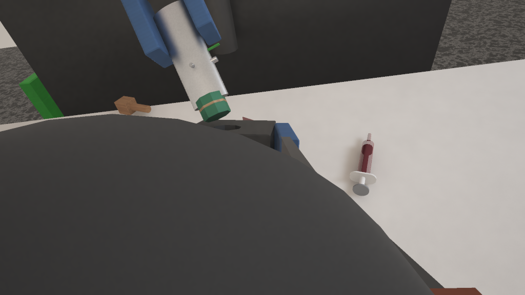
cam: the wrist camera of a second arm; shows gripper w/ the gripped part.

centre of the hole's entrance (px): [226, 127]
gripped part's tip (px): [217, 116]
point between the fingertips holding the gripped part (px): [185, 46]
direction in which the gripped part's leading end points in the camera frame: [0.42, 0.91, -0.05]
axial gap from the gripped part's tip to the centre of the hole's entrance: 6.2 mm
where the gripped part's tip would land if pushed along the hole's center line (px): [218, 127]
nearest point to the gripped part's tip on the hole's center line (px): [226, 116]
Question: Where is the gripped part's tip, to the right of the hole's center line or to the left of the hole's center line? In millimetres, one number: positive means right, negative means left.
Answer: -4.7
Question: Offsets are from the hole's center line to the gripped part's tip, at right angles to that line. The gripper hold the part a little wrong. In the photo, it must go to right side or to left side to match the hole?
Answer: Right side
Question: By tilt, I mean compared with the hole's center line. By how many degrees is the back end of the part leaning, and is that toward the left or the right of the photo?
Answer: 21.8°, toward the left.
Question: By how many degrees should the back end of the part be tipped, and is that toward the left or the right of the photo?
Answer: 21.8°, toward the right.
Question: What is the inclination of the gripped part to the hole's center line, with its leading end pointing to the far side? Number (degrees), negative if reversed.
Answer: -21.5
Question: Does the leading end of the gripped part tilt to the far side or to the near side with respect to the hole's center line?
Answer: near side
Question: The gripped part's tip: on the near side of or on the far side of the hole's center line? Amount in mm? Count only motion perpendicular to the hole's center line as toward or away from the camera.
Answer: Can't tell exactly from this view: probably between 6.0 mm to the near side and 7.0 mm to the far side. A closer look or another angle would help.
